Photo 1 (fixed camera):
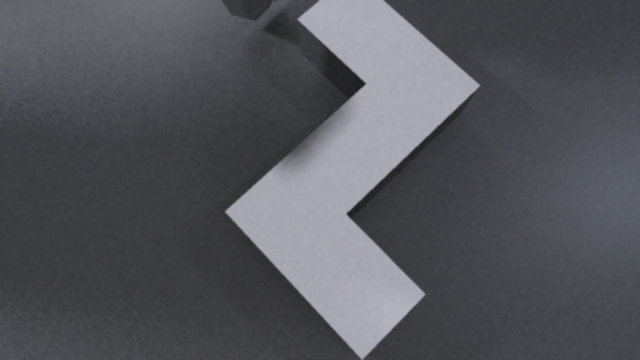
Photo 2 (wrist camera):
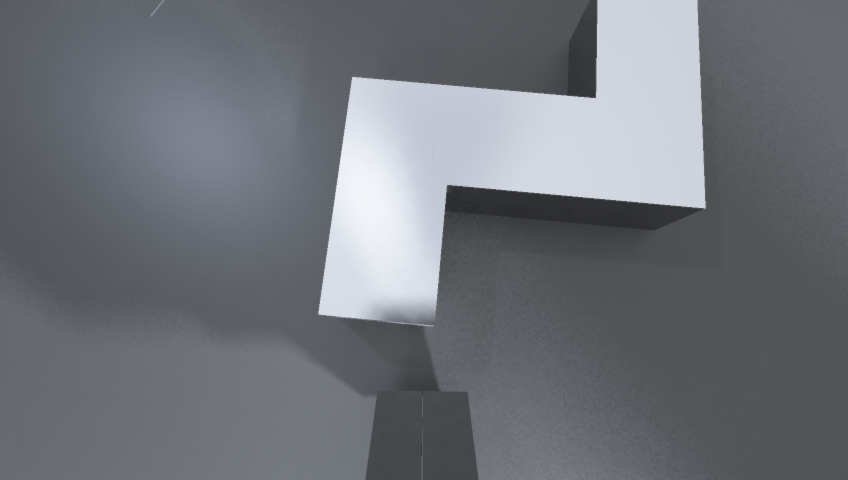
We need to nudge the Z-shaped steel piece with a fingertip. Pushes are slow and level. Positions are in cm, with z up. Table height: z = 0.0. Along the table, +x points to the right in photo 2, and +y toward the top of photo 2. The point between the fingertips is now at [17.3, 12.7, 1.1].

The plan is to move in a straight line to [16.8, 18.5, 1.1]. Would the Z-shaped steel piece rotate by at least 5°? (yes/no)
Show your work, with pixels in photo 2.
The push goes from [422, 410] to [407, 198].
In photo 2, it goes mostly up.
The center of mass is at [513, 158].
The push's line passes left of the center of mass.
Pushing up, left of the center of mass, turns it clockwise.
Answer: yes
